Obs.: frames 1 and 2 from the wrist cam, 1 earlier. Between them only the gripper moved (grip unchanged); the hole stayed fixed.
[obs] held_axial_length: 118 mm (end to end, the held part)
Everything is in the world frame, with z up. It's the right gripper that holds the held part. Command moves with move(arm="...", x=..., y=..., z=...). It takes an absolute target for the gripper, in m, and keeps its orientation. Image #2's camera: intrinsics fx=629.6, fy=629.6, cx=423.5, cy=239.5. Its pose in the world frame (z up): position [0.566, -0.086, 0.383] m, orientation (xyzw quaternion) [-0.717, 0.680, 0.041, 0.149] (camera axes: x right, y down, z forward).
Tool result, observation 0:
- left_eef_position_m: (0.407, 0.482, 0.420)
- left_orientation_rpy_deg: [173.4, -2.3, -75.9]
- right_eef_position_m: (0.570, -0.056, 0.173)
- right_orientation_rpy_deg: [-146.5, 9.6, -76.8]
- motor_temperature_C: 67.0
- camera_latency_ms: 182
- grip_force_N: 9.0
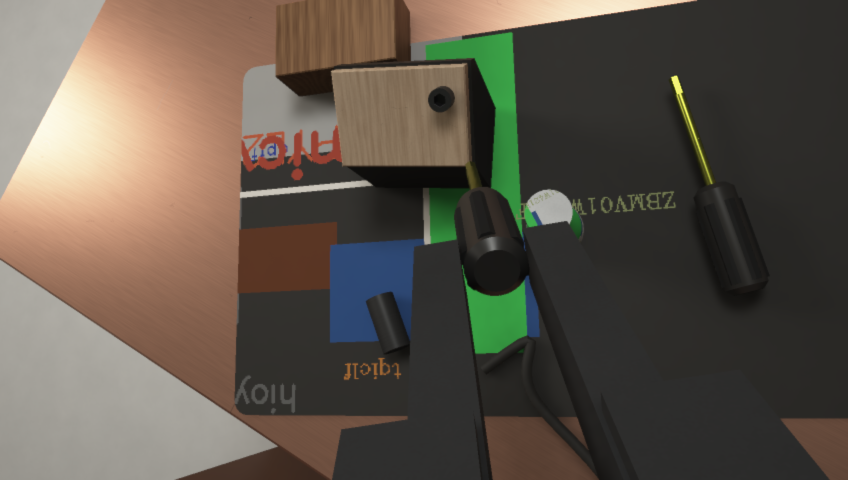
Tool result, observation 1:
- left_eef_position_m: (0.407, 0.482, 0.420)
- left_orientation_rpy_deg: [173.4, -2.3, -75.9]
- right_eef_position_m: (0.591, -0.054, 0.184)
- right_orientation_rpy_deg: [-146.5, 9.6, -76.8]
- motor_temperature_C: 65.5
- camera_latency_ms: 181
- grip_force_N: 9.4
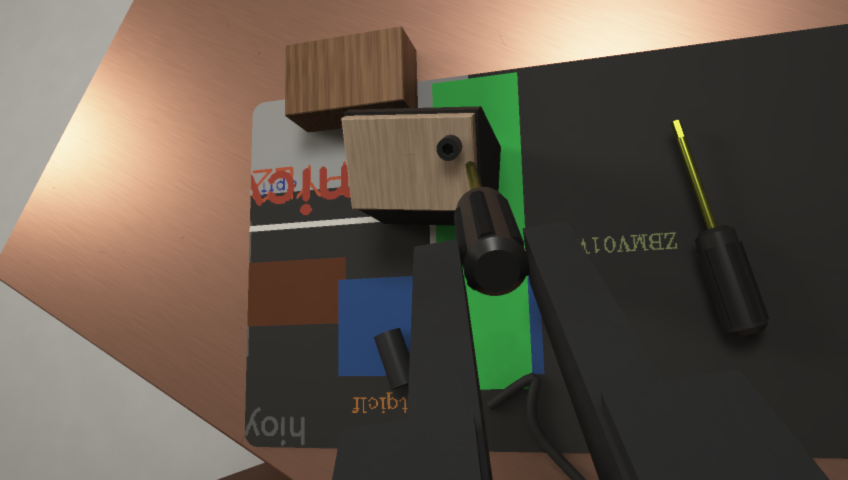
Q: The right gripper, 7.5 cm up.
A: move(arm="right", x=0.591, y=-0.054, z=0.259)
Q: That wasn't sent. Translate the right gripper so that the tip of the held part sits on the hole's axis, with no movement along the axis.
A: move(arm="right", x=0.597, y=-0.043, z=0.188)
